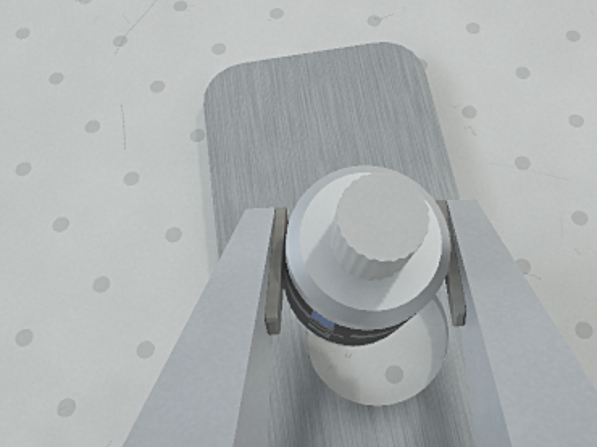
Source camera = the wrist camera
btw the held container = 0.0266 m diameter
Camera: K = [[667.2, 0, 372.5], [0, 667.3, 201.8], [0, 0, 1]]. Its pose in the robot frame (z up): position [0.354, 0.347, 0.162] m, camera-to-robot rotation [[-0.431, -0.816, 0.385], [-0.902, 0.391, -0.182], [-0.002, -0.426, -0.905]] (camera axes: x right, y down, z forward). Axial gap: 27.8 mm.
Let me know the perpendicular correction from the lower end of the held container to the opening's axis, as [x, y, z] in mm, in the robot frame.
[-5.3, -3.6, 0.0]
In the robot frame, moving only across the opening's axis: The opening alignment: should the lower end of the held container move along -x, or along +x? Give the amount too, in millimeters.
5.3 mm -x
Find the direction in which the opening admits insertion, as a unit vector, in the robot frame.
[0.00, 0.00, -1.00]
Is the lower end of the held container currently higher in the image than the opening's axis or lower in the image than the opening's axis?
higher
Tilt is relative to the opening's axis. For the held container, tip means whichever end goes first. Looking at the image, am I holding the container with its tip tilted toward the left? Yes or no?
Yes
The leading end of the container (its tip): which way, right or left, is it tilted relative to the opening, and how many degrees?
Left, 8.4°
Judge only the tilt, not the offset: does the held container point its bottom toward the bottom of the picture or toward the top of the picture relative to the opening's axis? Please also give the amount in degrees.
5.9° up
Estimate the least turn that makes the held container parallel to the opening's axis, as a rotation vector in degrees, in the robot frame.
[-5, 9, 0]
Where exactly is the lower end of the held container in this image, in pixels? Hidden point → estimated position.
(350, 280)
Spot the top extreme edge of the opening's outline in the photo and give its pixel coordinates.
(376, 264)
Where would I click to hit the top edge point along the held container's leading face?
(351, 226)
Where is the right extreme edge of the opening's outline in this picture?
(448, 331)
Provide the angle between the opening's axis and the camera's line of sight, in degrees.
14.2
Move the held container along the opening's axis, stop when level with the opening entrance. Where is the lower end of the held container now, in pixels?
(353, 318)
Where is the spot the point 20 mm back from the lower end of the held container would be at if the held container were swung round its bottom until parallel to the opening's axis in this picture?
(346, 243)
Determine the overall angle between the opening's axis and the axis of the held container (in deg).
10.3
